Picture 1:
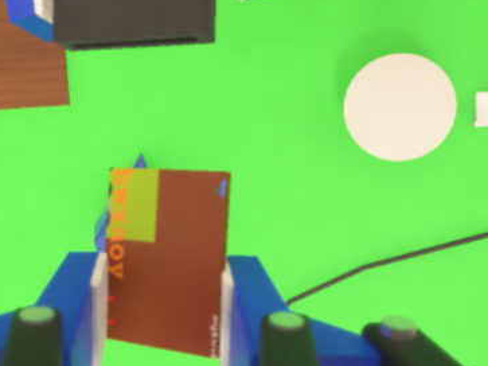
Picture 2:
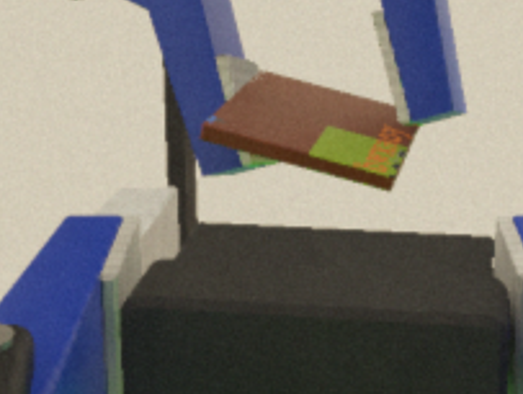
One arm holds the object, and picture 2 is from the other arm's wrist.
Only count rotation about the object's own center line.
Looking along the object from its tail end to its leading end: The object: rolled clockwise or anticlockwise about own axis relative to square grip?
anticlockwise
